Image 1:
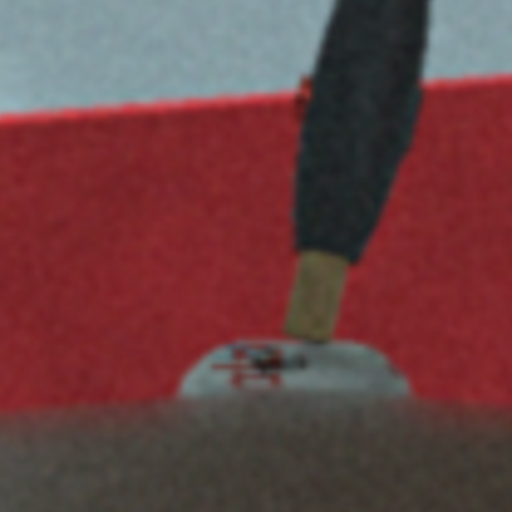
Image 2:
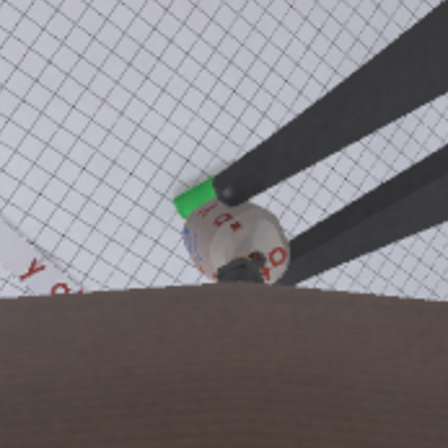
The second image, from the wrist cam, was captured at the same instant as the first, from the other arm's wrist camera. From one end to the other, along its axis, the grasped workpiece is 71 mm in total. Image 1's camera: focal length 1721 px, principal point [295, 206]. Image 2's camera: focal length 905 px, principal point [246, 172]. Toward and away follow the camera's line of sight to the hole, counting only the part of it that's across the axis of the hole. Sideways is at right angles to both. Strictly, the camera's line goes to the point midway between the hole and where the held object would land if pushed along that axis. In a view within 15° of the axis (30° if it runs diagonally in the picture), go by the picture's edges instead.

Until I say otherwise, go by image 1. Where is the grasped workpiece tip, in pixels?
[306, 339]
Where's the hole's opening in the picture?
[279, 363]
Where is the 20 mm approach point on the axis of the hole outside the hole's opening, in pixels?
[278, 93]
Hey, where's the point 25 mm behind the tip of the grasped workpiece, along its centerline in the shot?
[378, 27]
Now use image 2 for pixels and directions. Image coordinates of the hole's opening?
[256, 261]
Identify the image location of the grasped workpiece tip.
[241, 262]
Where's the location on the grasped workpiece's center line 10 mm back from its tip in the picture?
[240, 276]
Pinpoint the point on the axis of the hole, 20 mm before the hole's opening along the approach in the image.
[307, 291]
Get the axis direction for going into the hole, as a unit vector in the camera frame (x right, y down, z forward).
[-0.44, -0.18, 0.88]
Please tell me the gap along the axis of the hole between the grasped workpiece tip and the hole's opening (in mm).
1 mm
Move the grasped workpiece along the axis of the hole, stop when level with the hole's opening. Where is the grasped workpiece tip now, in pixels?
[239, 261]
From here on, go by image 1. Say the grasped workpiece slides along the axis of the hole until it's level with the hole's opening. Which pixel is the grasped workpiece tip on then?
[306, 350]
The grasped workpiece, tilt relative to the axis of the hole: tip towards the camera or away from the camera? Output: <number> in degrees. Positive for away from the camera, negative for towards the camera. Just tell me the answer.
-23
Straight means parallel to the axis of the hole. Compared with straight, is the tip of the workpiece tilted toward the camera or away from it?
The tip is tilted 23° toward the camera.
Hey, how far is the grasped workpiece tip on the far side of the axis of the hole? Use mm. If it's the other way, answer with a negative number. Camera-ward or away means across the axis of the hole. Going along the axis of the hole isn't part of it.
+3
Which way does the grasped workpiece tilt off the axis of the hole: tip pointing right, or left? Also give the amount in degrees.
left, 13°
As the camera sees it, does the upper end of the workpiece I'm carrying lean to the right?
Yes
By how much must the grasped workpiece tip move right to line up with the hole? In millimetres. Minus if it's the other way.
-2
